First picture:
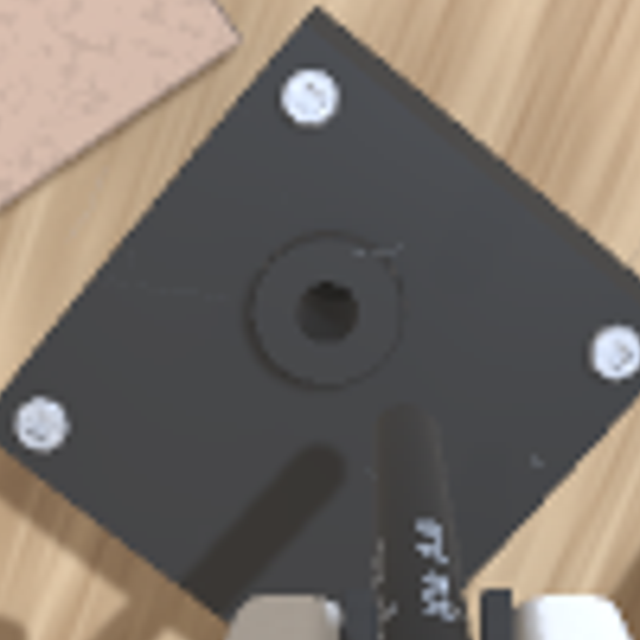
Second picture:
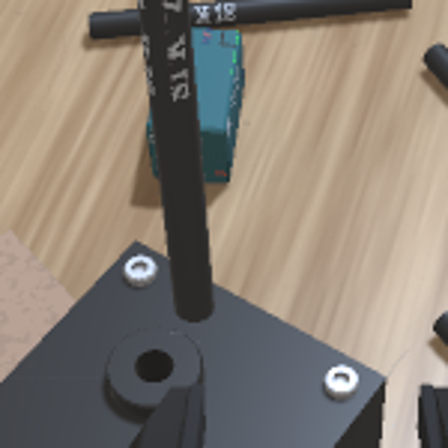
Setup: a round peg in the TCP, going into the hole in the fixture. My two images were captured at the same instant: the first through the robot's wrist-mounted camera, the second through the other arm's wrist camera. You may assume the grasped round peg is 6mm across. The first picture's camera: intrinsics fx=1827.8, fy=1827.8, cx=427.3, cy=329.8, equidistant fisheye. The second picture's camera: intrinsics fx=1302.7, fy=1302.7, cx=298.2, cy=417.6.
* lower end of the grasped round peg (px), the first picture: [405, 434]
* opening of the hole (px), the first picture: [327, 313]
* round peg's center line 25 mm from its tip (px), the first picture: [411, 503]
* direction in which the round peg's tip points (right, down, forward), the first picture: [-0.03, -0.16, 0.99]
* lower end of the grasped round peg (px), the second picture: [194, 307]
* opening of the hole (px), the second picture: [154, 366]
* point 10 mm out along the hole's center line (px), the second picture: [147, 331]
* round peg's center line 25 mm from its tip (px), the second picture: [181, 182]
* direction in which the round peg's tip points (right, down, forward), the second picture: [0.00, 0.60, 0.80]
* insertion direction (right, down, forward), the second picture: [0.01, 0.52, 0.85]
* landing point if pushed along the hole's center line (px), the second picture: [205, 391]
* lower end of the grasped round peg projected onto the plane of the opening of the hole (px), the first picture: [405, 368]
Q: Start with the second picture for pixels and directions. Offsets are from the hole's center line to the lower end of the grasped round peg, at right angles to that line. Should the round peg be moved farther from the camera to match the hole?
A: Yes
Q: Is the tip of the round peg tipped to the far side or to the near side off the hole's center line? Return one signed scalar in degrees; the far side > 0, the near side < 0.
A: -4.9
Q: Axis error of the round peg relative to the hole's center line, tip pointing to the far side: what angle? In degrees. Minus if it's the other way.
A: -4.9
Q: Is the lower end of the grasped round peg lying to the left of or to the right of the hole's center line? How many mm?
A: 8 mm right
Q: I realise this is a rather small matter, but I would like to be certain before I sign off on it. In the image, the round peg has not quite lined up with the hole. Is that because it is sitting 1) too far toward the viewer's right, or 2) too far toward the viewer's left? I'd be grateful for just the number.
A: 1
